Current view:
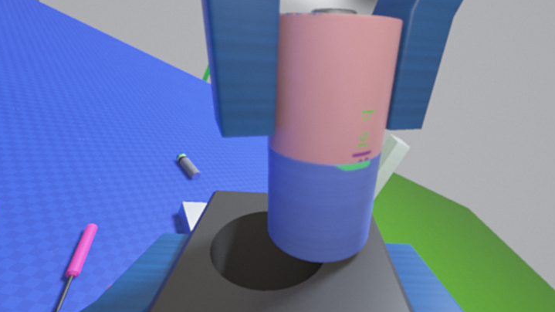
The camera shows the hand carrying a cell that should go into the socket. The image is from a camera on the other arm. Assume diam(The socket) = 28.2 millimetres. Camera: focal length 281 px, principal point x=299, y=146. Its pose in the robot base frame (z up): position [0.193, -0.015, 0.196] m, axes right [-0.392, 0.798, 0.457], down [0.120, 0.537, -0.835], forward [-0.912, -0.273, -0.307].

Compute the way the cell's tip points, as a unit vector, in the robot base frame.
[-0.21, 0.36, -0.91]
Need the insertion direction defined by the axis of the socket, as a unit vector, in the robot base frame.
[-0.18, 0.36, -0.91]
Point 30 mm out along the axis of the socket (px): x=272, y=126
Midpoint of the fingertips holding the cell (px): x=322, y=123
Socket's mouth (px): x=269, y=243
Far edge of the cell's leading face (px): x=315, y=199
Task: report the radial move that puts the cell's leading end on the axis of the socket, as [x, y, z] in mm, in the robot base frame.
[9.8, -7.4, -4.9]
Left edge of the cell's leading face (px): x=268, y=223
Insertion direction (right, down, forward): [-0.06, 0.93, 0.35]
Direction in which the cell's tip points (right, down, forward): [-0.04, 0.93, 0.37]
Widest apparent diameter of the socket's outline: 117 px
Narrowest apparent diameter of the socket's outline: 80 px
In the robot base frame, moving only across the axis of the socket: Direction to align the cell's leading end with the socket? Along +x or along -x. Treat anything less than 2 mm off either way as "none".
+x
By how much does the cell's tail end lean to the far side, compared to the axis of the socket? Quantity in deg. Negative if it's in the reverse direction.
-1.3
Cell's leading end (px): x=317, y=226
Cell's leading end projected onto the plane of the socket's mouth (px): x=316, y=231
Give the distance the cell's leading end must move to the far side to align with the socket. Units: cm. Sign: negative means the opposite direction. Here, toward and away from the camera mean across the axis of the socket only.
-0.58
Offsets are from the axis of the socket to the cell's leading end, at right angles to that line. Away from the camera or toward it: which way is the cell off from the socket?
away
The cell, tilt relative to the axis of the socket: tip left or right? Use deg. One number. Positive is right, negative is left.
+1.0
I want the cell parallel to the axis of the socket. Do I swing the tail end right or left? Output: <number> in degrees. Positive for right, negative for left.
+1.0
